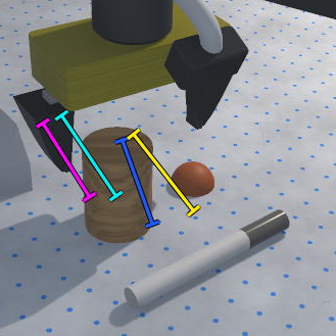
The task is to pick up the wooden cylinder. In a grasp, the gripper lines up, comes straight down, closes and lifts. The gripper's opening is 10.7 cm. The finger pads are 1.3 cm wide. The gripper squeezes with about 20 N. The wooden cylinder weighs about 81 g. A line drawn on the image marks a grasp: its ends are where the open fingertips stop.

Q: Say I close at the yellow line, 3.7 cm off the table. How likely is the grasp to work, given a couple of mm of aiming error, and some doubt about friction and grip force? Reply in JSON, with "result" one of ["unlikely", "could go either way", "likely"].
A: {"result": "unlikely"}
